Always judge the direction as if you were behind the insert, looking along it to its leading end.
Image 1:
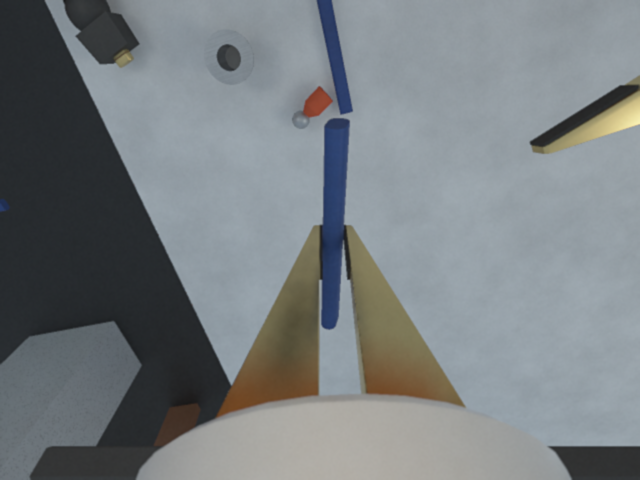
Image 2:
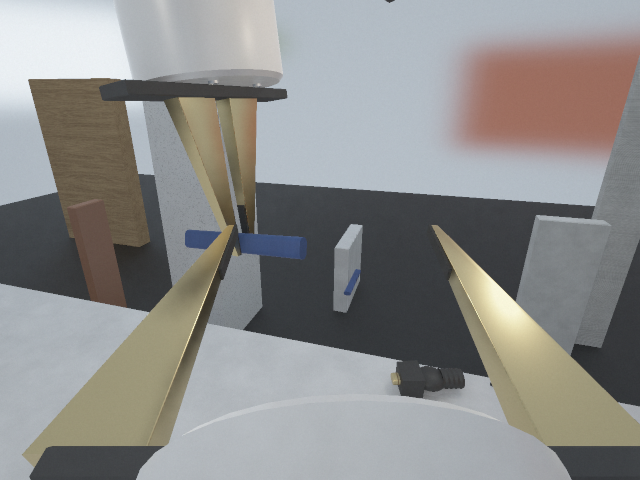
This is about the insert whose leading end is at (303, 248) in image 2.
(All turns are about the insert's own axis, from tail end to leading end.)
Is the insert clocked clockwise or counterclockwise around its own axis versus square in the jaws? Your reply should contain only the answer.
Counterclockwise
